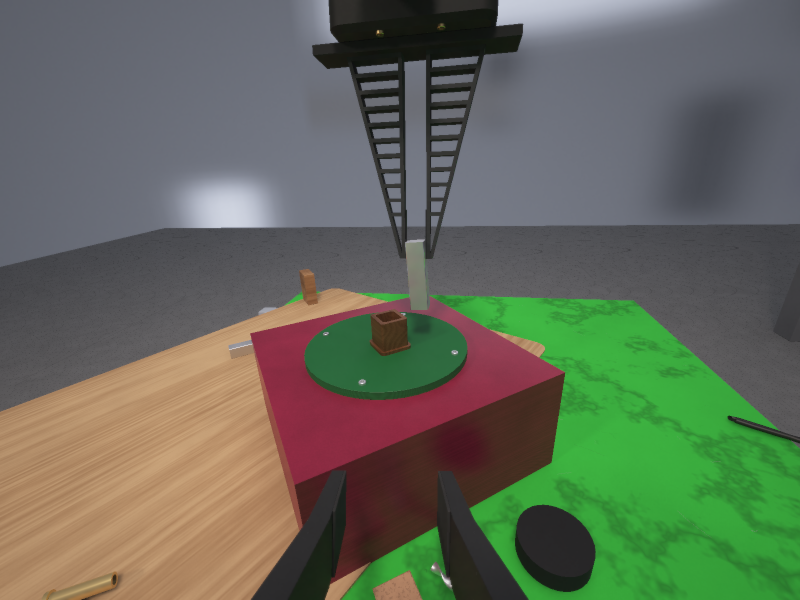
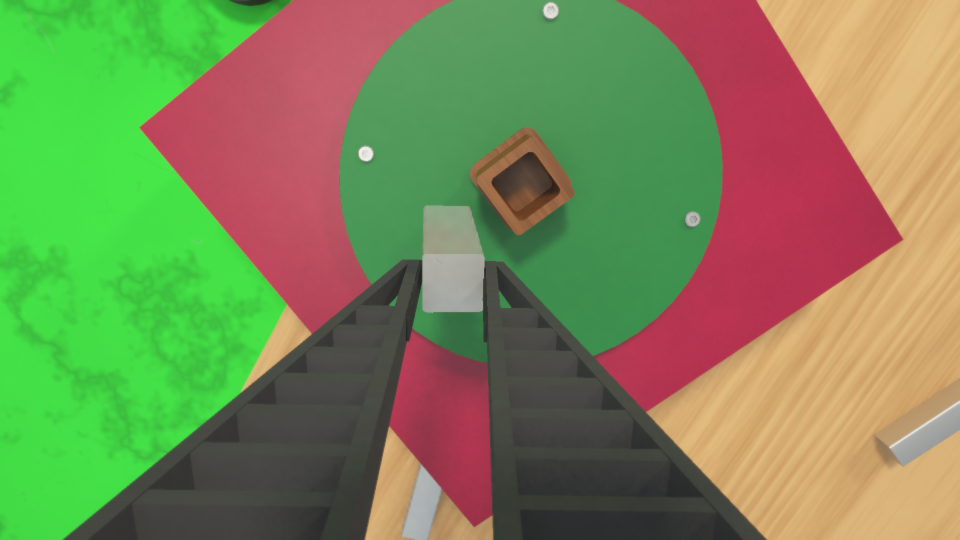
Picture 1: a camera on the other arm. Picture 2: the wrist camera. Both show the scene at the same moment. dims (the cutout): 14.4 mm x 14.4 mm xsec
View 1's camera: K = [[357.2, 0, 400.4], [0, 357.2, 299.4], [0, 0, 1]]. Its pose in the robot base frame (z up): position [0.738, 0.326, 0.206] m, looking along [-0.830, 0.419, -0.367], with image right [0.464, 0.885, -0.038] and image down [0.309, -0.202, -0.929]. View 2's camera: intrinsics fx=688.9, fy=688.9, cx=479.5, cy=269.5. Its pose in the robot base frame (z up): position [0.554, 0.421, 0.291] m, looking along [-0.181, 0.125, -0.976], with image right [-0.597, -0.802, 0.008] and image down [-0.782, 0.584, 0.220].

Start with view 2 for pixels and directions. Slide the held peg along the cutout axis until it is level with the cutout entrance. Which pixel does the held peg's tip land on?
(447, 226)
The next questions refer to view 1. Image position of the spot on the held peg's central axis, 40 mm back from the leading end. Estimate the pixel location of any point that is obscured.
(416, 251)
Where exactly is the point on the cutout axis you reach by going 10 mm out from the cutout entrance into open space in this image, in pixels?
(387, 303)
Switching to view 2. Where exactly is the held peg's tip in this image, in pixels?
(446, 228)
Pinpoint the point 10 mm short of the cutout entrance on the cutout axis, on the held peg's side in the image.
(528, 190)
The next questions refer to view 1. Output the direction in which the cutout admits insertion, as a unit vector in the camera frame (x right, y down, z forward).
[0.04, 0.93, 0.37]
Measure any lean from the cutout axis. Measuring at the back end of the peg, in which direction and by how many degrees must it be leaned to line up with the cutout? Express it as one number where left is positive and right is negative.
-3°
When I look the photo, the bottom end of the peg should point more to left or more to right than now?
left
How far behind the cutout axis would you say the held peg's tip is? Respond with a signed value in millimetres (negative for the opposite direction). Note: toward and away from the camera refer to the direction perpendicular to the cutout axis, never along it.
7
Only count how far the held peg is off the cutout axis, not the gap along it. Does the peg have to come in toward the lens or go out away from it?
in
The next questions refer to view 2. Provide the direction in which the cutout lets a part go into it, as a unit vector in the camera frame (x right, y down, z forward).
[-0.01, -0.22, 0.98]
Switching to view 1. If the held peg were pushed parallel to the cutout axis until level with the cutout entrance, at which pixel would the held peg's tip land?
(420, 311)
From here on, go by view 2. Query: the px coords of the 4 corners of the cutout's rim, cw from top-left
(488, 181), (531, 149), (562, 191), (519, 223)
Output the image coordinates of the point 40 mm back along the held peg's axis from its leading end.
(451, 272)
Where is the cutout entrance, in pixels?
(525, 186)
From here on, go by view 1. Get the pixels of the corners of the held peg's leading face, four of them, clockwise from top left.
(413, 304), (430, 304), (428, 309), (410, 310)
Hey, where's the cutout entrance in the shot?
(388, 316)
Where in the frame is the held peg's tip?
(420, 307)
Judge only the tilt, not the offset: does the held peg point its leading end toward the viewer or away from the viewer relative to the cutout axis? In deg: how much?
toward, 5°
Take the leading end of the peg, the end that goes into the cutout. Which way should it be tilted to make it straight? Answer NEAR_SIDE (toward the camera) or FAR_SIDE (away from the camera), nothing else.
FAR_SIDE
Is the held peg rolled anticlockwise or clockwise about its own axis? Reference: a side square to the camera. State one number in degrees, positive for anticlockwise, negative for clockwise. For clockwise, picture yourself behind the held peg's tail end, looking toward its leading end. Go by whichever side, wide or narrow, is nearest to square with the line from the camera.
-9
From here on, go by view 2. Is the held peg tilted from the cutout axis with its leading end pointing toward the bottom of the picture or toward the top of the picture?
up
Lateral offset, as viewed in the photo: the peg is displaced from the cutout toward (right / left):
Left
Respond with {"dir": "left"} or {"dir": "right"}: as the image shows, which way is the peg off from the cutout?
{"dir": "left"}
